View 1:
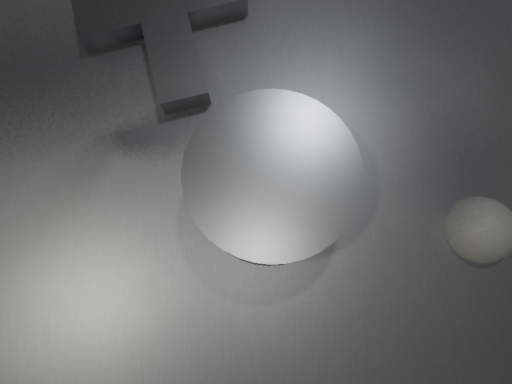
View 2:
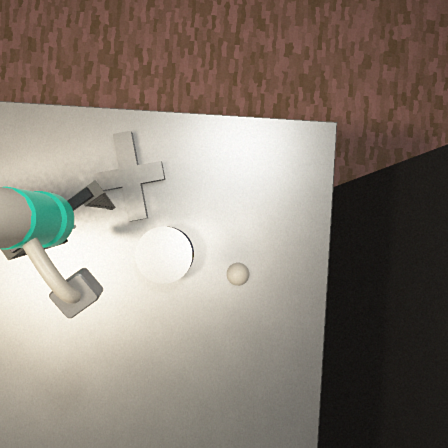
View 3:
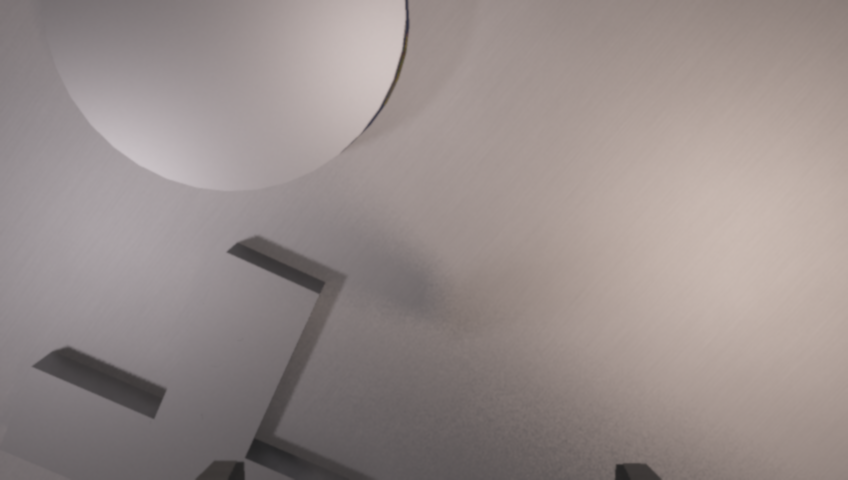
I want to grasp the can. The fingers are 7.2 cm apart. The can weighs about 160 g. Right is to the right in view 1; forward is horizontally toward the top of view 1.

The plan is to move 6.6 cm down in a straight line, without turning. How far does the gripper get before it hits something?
All the way
